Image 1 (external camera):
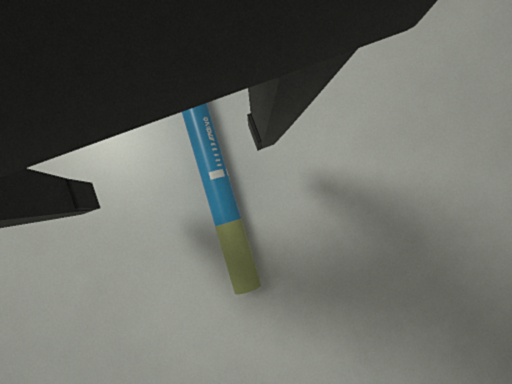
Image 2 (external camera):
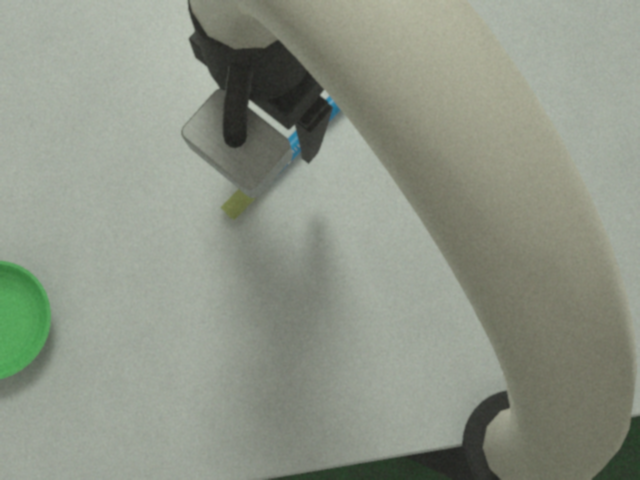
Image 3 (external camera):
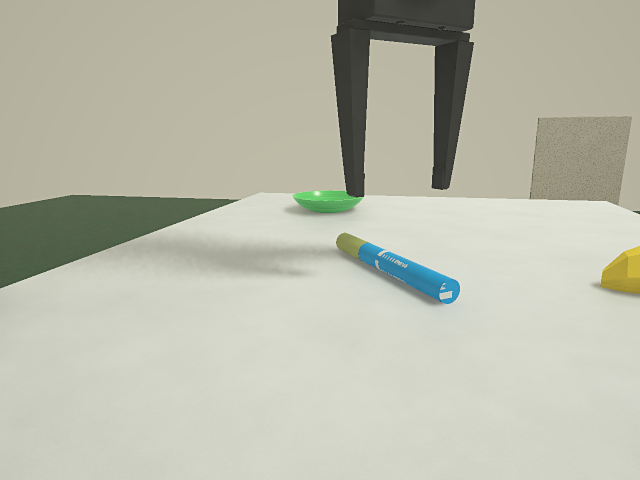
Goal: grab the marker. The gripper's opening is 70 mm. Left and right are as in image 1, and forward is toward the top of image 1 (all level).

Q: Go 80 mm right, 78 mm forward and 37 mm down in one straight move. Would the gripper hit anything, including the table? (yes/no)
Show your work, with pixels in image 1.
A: Path of the gripper's tip: [175, 166] to [337, 36]
Height above the table: 60 mm to 23 mm
Nothing is in the way.
Answer: no
